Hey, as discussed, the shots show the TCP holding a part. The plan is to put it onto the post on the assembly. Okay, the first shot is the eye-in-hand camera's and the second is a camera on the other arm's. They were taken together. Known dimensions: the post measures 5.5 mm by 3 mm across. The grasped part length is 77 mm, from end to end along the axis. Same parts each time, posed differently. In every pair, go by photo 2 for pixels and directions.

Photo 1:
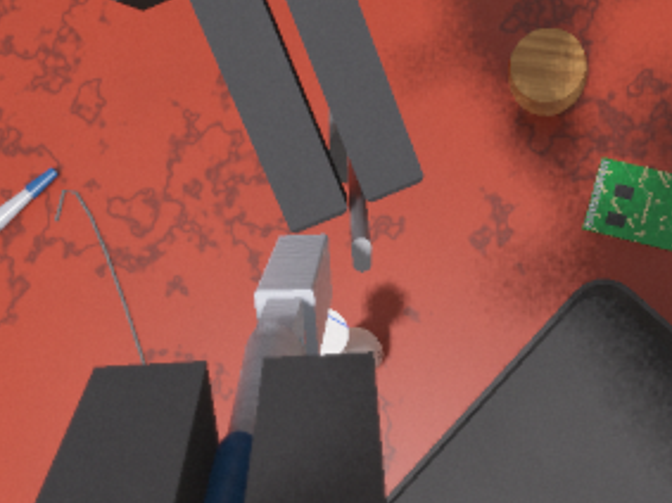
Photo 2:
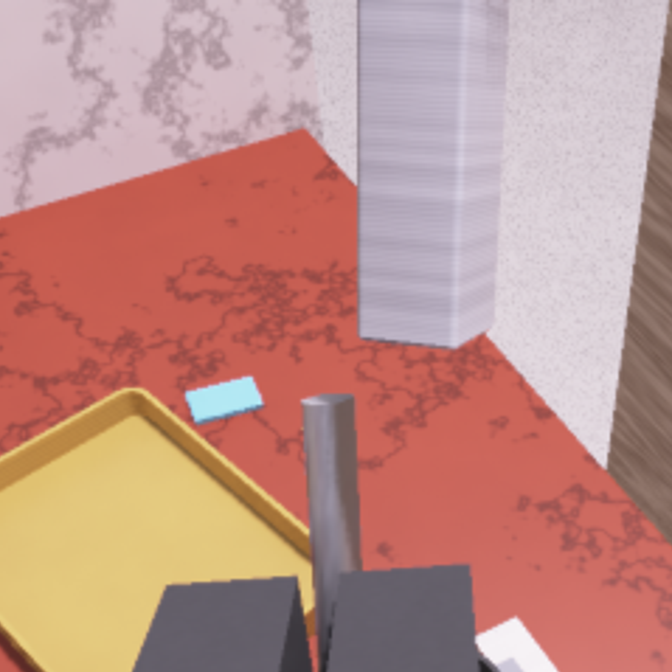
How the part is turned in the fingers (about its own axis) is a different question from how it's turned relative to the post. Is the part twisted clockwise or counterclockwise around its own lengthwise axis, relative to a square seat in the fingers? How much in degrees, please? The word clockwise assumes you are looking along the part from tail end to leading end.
0°
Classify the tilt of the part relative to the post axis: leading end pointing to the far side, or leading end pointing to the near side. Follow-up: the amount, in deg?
far side, 5°
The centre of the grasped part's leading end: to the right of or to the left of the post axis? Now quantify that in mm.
right, 7.5 mm
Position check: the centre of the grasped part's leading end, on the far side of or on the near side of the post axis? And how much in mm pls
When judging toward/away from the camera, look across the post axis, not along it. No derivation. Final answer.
near side, 3.7 mm
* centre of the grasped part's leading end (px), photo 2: x=428, y=334

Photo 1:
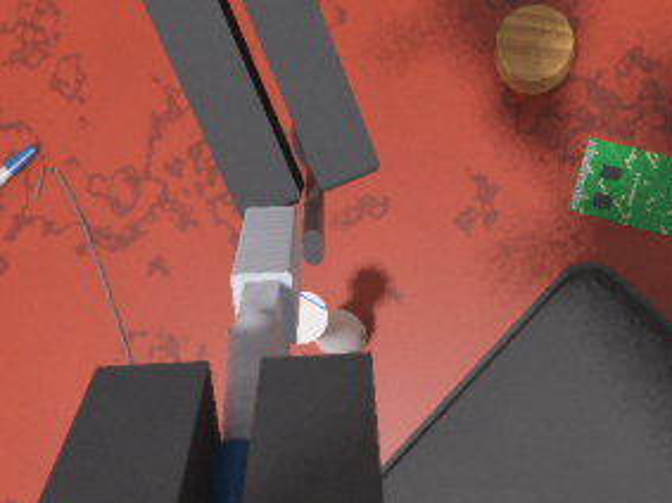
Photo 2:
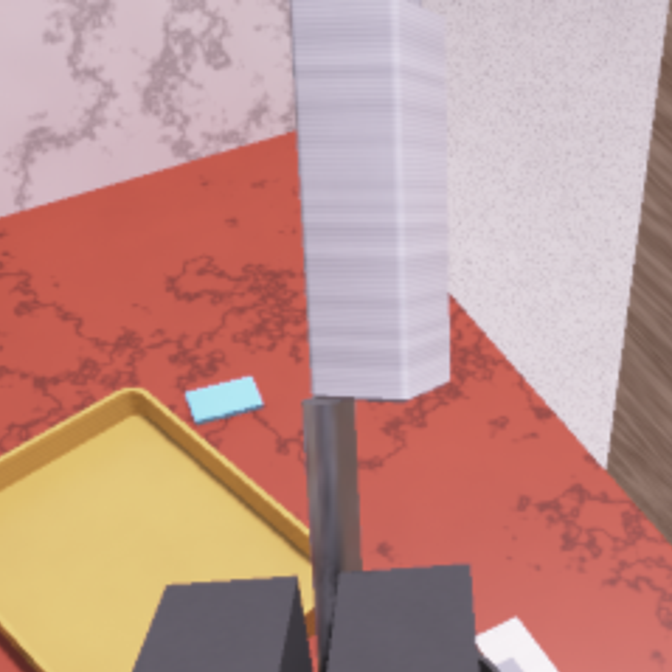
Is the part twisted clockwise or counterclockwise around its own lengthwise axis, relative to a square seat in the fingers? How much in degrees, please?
0°
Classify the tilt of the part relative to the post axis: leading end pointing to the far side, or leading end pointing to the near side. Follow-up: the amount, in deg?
0°
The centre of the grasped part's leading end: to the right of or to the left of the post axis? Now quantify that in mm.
right, 4.1 mm
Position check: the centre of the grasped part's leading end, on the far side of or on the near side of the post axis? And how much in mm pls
near side, 4.0 mm
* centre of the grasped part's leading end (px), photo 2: x=383, y=391

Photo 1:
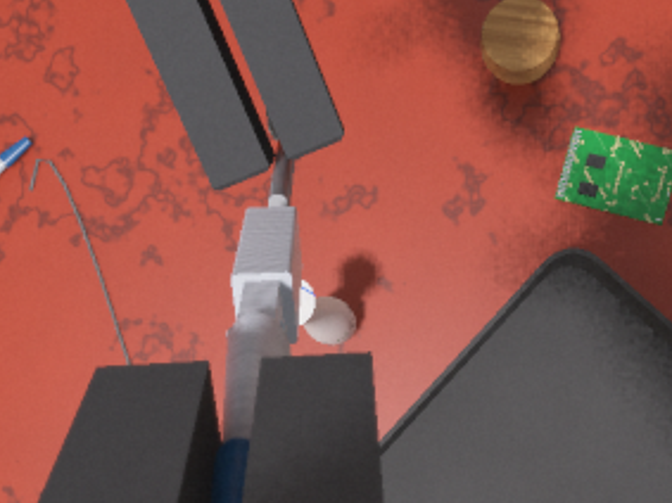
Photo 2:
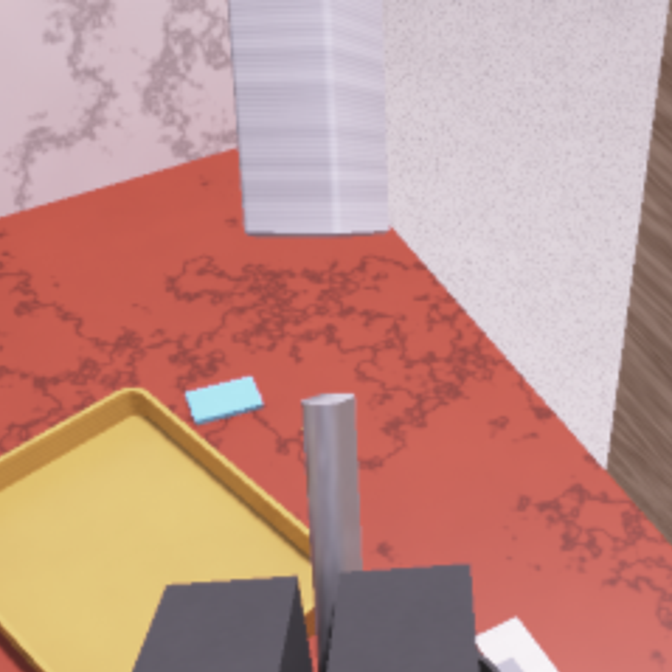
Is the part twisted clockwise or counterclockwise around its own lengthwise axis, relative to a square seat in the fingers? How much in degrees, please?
0°
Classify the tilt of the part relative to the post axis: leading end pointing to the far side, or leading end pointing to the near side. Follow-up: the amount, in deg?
0°
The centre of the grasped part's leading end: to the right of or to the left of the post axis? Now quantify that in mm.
0.0 mm
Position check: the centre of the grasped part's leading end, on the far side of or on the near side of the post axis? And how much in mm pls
0.0 mm
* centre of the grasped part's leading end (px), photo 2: x=319, y=235

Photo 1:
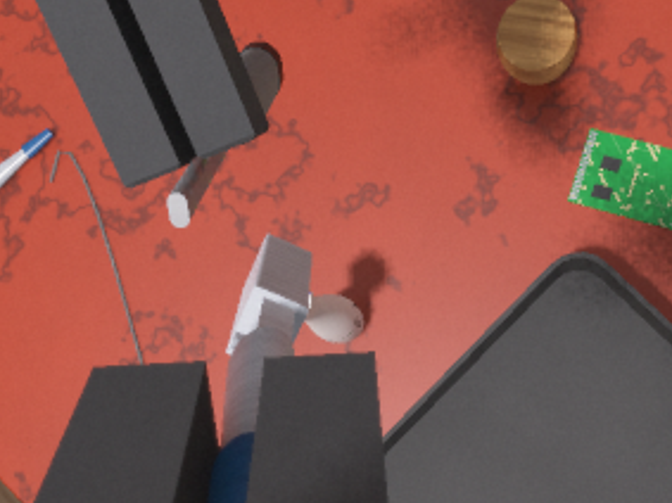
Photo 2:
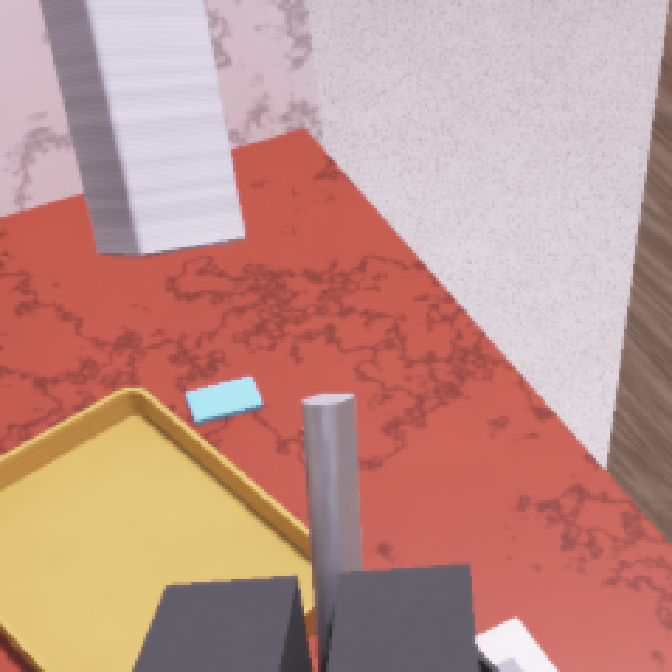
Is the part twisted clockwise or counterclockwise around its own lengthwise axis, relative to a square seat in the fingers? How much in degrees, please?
clockwise, 28°
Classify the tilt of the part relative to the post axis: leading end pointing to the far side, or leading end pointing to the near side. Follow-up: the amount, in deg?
far side, 3°
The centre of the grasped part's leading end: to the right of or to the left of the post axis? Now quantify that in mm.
left, 11.1 mm
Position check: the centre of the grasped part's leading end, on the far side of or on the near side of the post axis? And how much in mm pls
far side, 12.9 mm
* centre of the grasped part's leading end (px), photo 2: x=172, y=248

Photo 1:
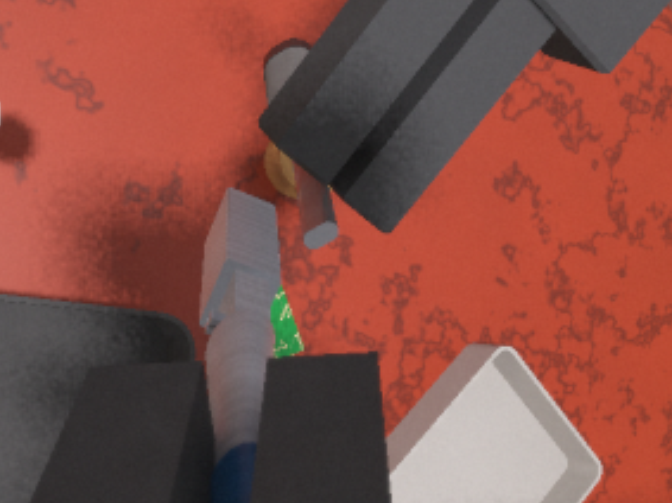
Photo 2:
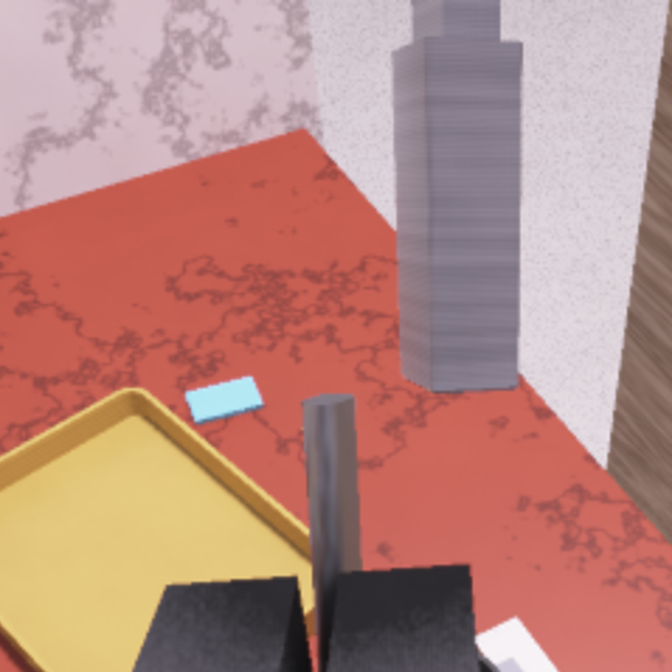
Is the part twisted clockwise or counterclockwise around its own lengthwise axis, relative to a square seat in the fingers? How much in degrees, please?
clockwise, 28°
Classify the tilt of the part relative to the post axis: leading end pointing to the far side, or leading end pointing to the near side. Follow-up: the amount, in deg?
0°
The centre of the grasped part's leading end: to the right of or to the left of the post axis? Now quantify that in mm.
right, 10.2 mm
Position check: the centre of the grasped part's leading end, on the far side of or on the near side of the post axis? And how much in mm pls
far side, 5.8 mm
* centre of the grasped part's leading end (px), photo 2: x=457, y=383
